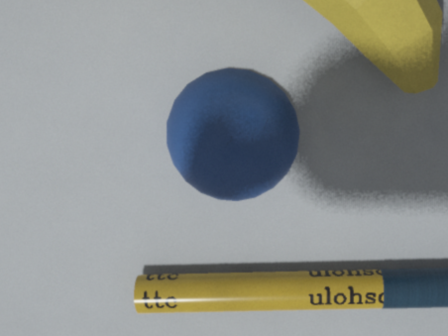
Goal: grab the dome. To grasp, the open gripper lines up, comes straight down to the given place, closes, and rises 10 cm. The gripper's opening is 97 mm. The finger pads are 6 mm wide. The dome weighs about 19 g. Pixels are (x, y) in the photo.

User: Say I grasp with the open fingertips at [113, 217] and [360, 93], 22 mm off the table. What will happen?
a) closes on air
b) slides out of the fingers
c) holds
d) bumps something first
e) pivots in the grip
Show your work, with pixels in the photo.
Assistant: Way in: clear.
The fingers overlap it by 3 mm from their tips.
They meet a corner or a slope.
That's too steep for friction to hold.
Answer: b
